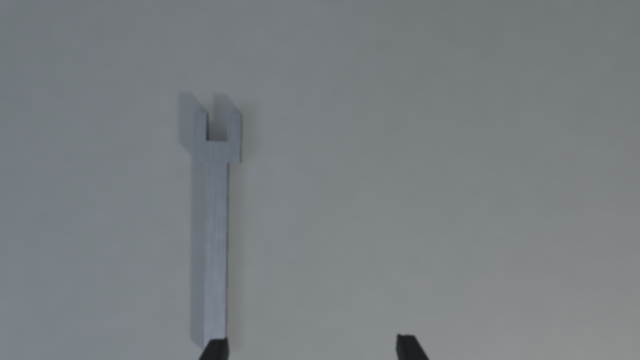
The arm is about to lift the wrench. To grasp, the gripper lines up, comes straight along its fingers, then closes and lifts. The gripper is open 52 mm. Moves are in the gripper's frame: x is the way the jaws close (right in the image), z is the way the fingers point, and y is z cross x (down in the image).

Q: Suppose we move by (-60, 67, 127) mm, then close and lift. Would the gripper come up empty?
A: No.
